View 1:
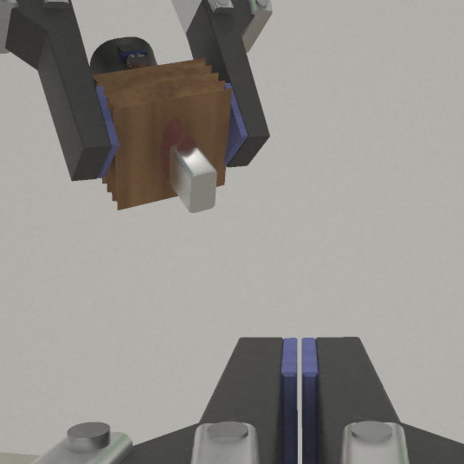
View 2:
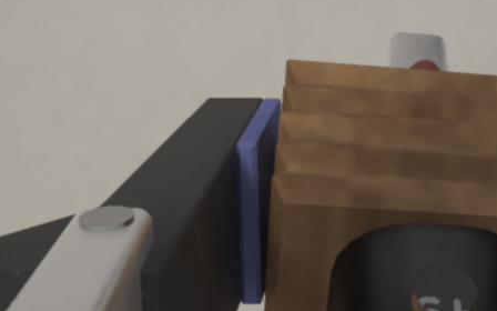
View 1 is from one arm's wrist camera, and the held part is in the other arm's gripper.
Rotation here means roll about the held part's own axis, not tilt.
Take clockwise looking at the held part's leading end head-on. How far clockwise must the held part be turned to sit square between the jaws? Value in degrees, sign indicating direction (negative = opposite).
8

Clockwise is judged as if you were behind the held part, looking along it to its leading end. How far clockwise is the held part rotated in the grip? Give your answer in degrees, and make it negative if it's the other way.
8

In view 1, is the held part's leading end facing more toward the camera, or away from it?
toward

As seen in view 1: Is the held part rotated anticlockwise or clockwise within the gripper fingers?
anticlockwise
